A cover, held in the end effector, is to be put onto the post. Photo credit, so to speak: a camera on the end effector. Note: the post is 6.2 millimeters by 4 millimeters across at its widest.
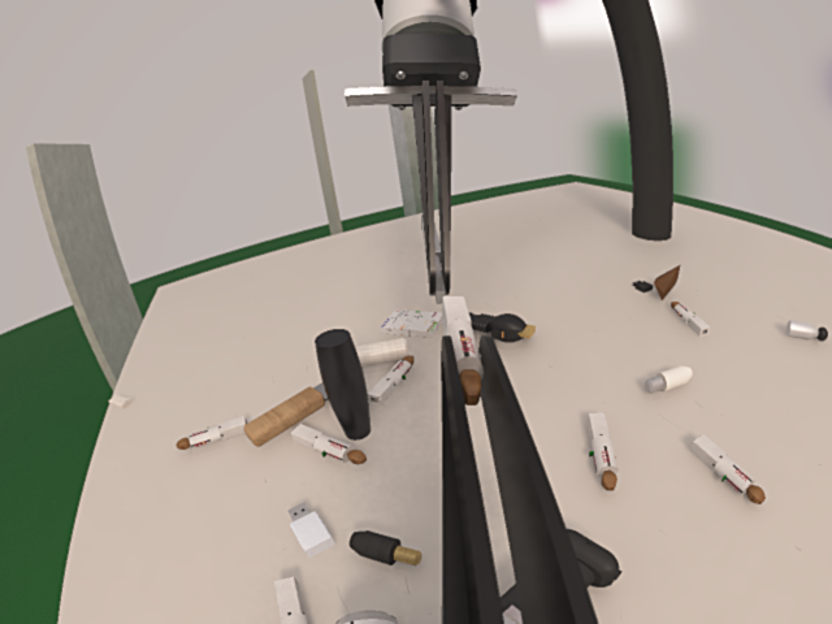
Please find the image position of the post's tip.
(440, 297)
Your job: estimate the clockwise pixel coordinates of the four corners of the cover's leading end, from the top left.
(442, 296), (464, 296), (462, 320), (441, 320)
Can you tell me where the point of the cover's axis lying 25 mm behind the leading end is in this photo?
(459, 336)
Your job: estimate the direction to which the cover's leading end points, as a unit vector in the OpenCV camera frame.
[-0.01, -0.43, 0.90]
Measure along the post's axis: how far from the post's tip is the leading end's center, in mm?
10.4 mm
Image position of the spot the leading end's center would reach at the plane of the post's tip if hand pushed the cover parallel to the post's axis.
(450, 298)
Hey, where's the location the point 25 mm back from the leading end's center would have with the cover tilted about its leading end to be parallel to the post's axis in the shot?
(459, 336)
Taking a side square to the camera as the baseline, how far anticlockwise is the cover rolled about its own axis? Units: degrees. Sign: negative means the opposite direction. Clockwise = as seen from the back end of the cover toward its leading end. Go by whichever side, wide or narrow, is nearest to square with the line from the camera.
-13
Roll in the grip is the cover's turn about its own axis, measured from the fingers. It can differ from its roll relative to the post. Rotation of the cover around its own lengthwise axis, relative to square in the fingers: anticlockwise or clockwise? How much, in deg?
0 degrees
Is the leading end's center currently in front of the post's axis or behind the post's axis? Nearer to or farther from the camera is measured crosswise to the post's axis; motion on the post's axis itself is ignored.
behind
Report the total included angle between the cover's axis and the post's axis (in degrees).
0
